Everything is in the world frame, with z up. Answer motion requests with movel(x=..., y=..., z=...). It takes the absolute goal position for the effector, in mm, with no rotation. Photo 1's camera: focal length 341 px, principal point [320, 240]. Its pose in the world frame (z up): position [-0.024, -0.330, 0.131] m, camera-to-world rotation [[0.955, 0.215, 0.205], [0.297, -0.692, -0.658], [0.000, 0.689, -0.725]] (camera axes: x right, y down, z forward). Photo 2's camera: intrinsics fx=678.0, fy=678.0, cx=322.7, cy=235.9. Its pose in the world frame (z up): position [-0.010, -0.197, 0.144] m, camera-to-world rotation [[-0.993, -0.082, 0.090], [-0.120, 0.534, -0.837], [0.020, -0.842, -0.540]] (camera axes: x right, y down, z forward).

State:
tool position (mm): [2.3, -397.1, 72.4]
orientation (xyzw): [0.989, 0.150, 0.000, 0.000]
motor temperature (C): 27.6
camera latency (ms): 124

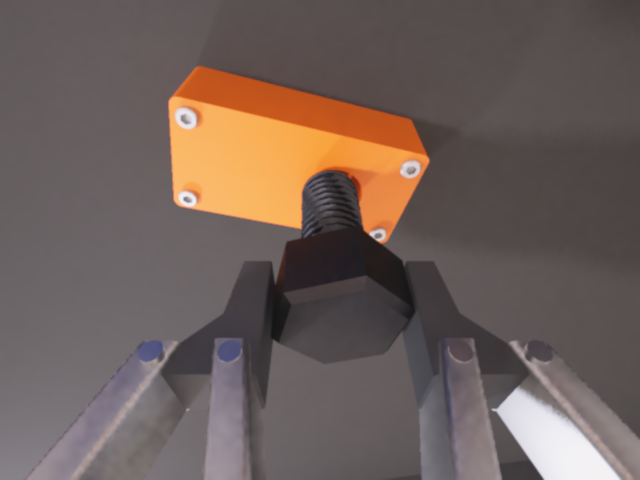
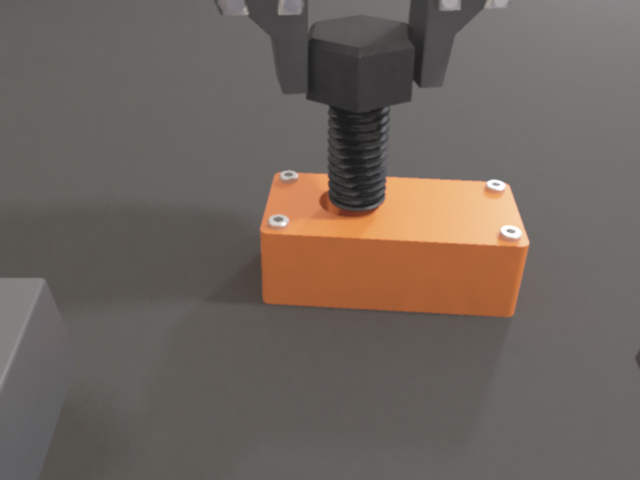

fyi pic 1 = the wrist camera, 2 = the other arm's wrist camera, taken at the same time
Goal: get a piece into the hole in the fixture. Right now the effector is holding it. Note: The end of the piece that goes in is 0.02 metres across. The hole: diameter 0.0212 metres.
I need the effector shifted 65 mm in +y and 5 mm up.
movel(x=2.3, y=-332.1, z=77.4)
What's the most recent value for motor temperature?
27.6 C
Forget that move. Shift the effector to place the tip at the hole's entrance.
movel(x=4.8, y=-399.4, z=69.6)
